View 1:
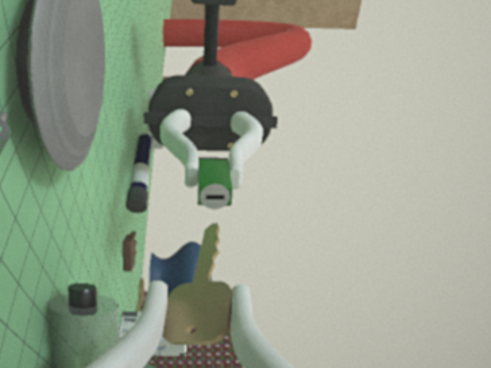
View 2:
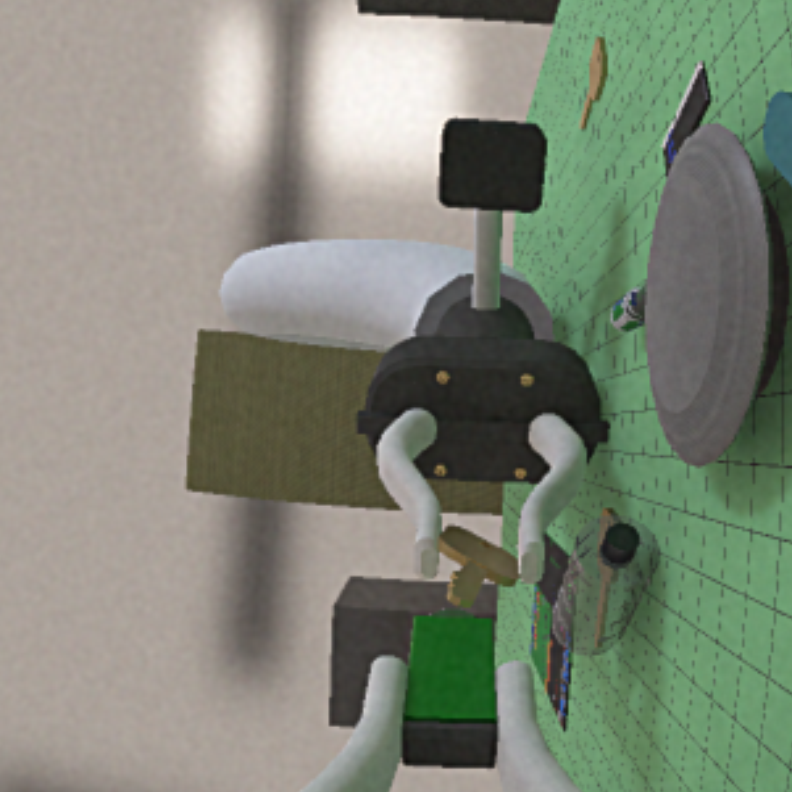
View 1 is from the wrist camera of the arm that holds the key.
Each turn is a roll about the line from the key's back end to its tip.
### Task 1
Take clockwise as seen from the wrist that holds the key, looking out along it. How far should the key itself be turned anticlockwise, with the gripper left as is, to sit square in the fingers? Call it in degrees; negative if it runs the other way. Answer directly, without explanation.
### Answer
-25.7
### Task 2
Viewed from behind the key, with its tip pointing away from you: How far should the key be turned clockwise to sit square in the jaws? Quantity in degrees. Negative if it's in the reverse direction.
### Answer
25.7
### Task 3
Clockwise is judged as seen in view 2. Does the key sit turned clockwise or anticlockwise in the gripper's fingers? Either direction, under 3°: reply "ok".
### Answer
Clockwise
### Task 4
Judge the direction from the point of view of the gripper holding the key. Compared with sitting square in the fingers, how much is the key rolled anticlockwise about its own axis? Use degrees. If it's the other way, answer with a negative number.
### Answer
25.7
